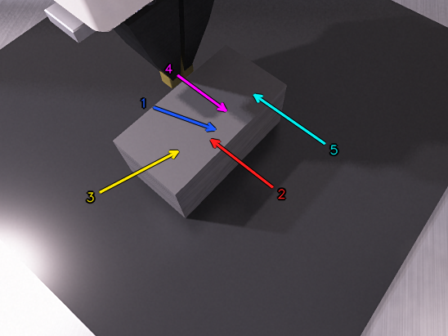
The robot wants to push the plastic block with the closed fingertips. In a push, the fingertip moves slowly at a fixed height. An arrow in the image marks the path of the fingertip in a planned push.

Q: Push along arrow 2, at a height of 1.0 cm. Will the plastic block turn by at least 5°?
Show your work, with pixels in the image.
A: The push goes from (272, 186) to (211, 140).
In the image, it goes mostly left.
The center of mass is at (206, 129). Projected to the push's height, it's at (207, 136).
The push's line passes through the center of mass.
Pushing left, through the center of mass, slides it with almost no turn.
Answer: No
